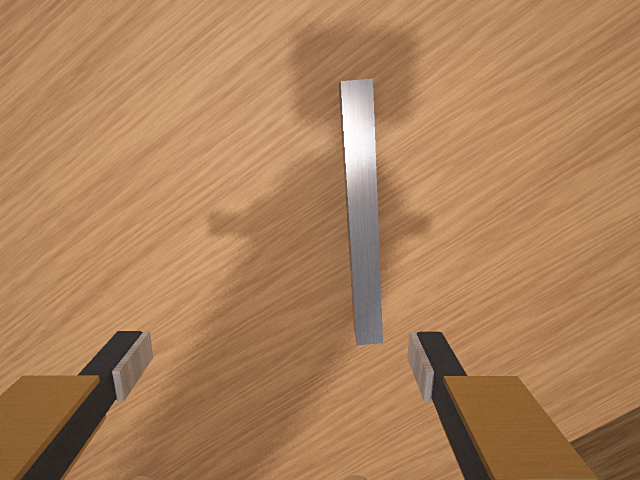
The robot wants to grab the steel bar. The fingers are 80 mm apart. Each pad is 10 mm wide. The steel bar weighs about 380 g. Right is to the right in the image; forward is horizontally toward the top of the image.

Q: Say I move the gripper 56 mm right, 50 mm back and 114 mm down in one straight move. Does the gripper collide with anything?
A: No
